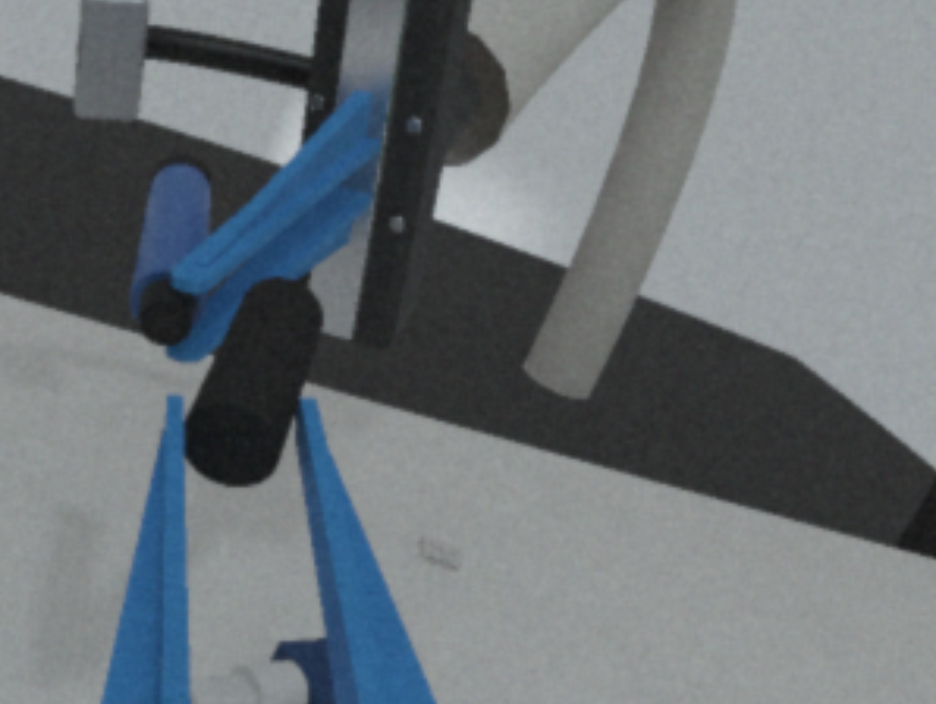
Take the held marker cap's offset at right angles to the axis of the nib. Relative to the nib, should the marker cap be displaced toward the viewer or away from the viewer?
Away from the viewer

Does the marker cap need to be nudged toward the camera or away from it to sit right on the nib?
Away from it

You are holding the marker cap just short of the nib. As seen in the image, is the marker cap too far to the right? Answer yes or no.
Yes

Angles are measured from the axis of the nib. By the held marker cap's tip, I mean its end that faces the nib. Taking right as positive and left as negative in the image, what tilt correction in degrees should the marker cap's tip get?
-14°

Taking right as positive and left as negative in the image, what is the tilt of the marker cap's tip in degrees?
14°

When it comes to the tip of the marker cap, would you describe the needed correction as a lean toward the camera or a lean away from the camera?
Away

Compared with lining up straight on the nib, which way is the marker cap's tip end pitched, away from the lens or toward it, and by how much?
Toward the lens, 2°
